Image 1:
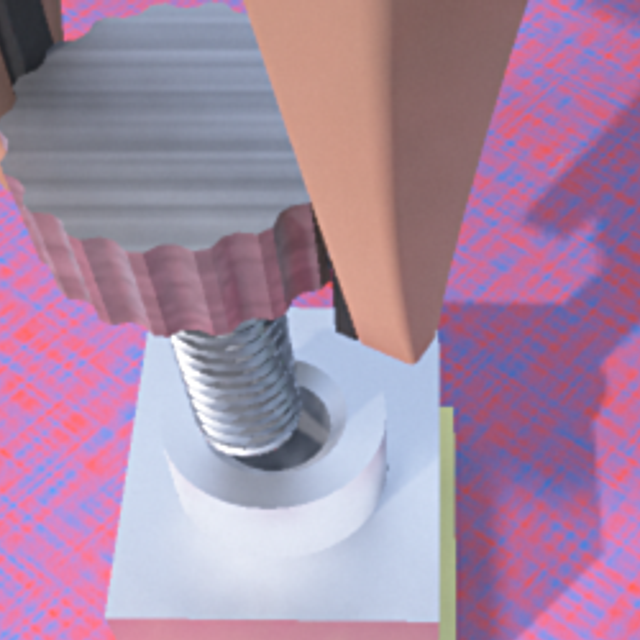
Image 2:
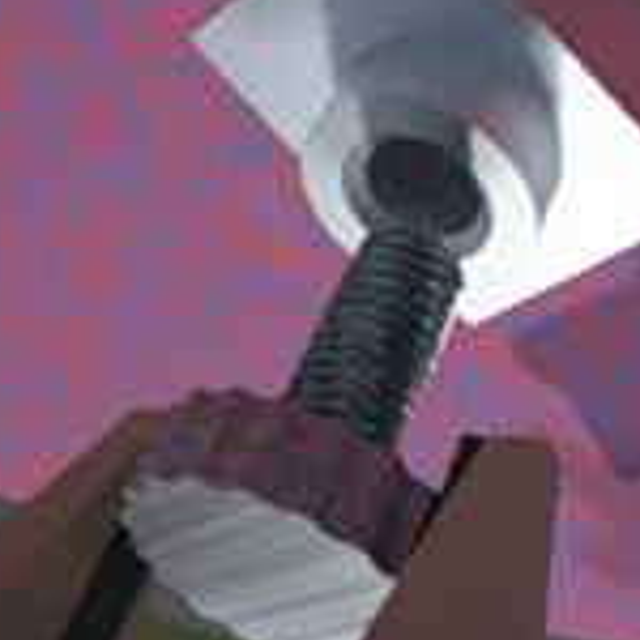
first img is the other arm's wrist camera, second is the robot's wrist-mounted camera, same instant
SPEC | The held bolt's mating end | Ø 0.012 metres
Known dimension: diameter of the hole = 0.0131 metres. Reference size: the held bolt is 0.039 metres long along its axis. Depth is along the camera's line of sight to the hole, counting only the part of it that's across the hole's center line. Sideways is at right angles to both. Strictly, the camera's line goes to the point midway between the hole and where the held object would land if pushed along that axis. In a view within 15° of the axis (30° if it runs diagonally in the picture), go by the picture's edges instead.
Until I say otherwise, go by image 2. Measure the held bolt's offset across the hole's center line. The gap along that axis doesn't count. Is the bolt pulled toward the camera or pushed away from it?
pushed
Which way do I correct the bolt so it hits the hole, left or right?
left
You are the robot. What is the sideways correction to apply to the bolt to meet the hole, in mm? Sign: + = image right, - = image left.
-3 mm
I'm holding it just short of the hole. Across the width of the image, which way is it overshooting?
To the right.
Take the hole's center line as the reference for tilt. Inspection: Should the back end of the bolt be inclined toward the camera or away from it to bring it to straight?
The back end should be inclined 2.0° toward the camera.
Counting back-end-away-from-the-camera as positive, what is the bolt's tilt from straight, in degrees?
2.0 degrees
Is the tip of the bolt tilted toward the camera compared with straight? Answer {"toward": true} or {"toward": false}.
{"toward": true}
